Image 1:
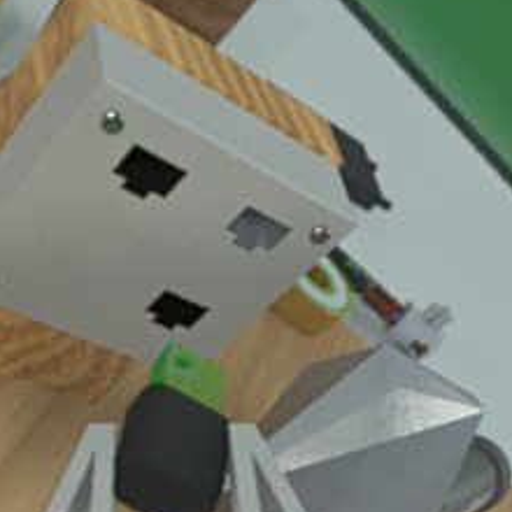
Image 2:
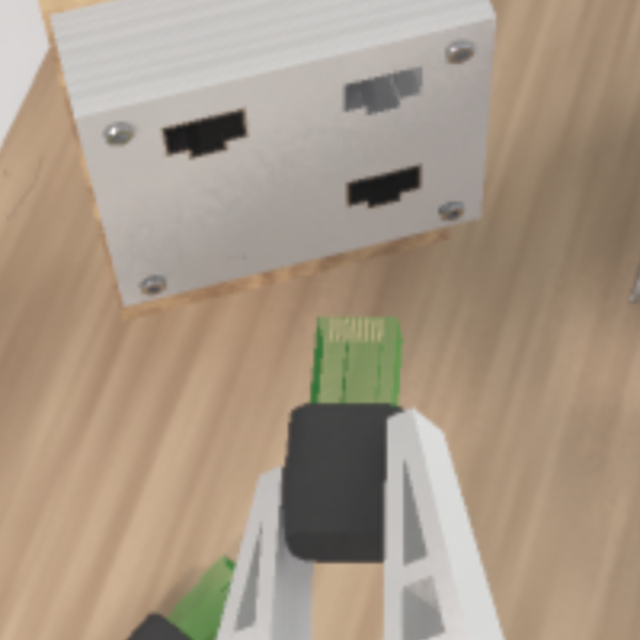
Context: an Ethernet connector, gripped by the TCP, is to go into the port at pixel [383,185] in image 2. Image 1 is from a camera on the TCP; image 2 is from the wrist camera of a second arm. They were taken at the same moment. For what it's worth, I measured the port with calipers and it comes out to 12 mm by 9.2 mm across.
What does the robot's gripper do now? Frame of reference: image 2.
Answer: Swing the Ethernet connector's tail end 19° to the right and 4° away from the viewer, pivoting on its leading end. Twist it 7° clockwise, as seen from its tail end. Move the Ethernet connector 10.2 mm to the right and 14.2 mm away from the viewer. Then slide it straight in.
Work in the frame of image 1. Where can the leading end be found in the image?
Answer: [189, 366]
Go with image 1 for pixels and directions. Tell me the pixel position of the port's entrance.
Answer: [177, 309]
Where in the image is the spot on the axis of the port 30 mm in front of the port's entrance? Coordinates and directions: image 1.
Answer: [198, 421]
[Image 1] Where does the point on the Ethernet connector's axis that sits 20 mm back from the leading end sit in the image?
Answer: [175, 439]
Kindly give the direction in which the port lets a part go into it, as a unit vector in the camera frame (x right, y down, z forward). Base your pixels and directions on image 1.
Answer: [-0.11, -0.79, 0.60]
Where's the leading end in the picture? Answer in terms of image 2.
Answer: [360, 327]
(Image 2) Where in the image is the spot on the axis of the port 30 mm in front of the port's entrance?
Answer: [438, 346]
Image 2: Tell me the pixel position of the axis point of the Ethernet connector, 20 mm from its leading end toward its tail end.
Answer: [350, 452]
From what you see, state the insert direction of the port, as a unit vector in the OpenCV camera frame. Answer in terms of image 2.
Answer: [-0.25, -0.82, 0.52]
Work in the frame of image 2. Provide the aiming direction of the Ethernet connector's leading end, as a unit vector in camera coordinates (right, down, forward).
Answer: [0.09, -0.84, 0.53]
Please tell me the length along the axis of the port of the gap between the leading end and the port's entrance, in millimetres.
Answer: 30.1
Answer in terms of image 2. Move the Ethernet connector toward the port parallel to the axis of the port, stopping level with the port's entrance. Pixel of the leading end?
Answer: [307, 160]
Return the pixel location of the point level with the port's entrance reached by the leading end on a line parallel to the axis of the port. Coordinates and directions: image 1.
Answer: [168, 250]
